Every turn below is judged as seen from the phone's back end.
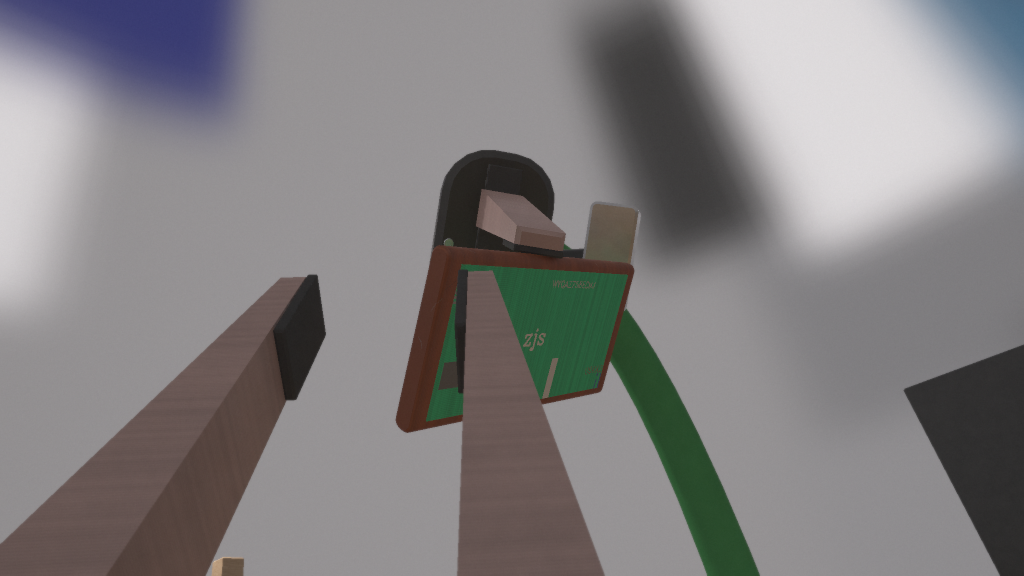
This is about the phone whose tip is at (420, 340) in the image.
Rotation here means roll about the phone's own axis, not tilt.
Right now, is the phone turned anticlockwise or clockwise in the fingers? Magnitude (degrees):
anticlockwise, 5°

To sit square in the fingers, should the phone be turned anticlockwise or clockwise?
clockwise
